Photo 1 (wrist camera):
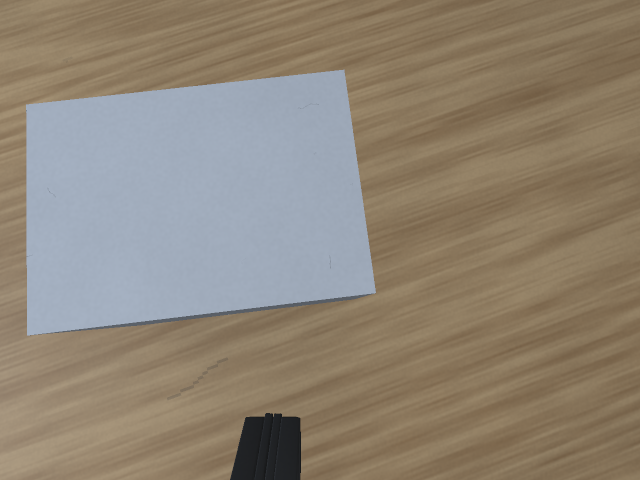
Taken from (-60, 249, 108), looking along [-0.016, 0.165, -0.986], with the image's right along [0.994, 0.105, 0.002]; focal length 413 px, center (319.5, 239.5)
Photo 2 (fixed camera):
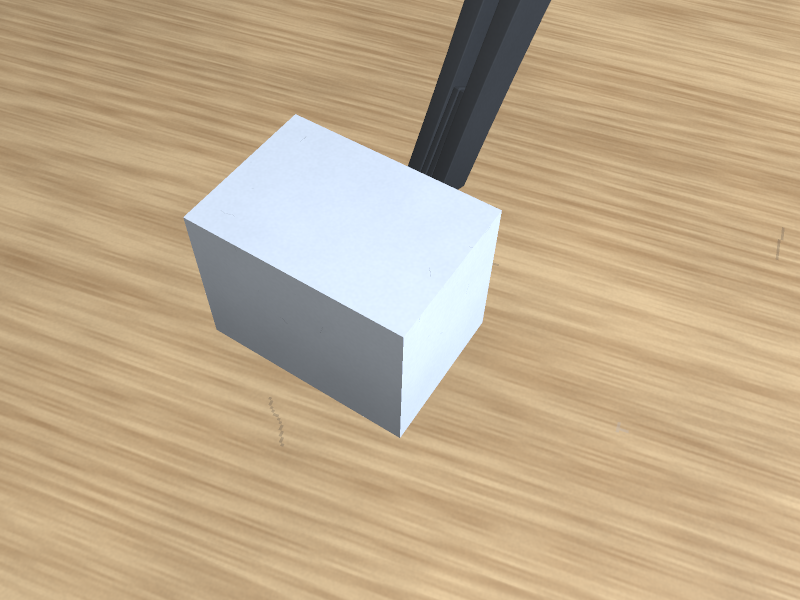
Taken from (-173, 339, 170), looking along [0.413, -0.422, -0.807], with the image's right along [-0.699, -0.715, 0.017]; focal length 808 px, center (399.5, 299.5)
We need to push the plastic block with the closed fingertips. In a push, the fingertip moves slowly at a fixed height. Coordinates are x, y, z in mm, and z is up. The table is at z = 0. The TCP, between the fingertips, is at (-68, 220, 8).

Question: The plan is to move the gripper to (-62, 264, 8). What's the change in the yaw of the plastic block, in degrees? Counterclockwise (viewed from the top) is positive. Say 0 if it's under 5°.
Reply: 30

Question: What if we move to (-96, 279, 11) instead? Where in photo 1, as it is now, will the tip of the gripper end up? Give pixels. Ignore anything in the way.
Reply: (187, 170)
